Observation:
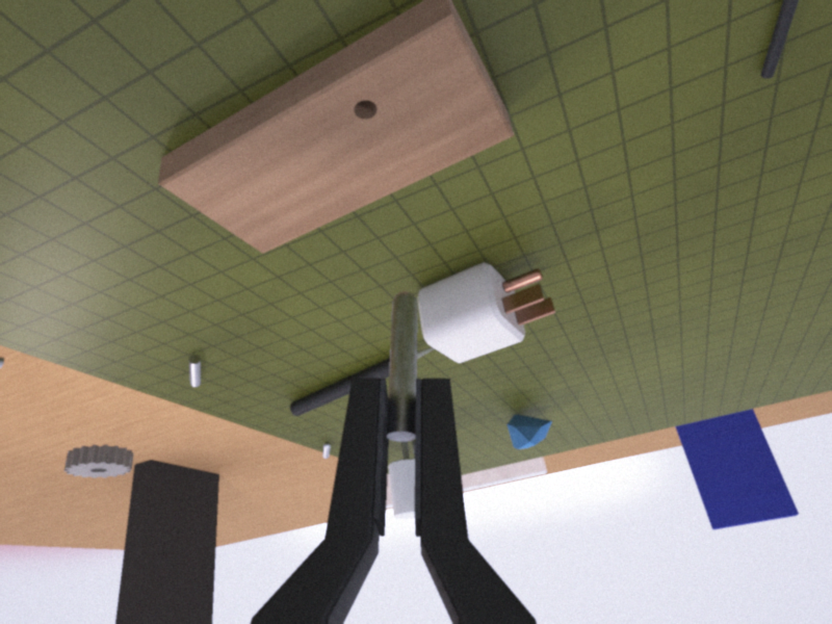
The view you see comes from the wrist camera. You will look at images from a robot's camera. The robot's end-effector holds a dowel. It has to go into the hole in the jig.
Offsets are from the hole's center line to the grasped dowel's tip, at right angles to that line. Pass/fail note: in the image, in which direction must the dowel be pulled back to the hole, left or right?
Left
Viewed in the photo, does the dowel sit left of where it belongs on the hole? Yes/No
No
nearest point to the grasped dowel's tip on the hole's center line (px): [387, 296]
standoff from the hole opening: 51 mm
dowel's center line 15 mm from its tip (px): [403, 364]
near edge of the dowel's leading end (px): [404, 290]
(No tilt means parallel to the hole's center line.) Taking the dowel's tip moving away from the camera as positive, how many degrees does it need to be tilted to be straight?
-3.5°
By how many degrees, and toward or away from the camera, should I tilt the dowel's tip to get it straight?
3.5 degrees, toward the camera.
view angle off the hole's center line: 40.5°
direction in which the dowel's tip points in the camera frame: [0.00, -0.85, 0.53]
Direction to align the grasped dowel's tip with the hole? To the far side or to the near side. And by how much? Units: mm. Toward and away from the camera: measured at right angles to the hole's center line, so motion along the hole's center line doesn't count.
0 mm
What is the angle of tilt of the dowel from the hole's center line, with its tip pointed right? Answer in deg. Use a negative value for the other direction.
+7.7
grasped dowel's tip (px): [405, 293]
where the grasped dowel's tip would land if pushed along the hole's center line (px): [380, 107]
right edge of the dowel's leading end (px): [410, 293]
